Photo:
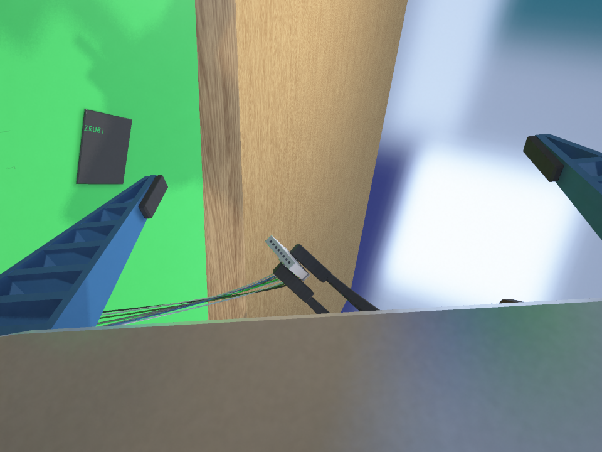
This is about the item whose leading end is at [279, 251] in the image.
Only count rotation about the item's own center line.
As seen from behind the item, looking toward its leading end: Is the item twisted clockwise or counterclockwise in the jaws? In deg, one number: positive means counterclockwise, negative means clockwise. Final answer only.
6

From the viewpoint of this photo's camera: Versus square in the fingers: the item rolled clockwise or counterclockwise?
Clockwise

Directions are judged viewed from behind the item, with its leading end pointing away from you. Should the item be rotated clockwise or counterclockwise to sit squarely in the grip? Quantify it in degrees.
6° clockwise

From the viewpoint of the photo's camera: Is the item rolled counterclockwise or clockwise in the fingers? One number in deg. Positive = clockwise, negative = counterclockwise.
6
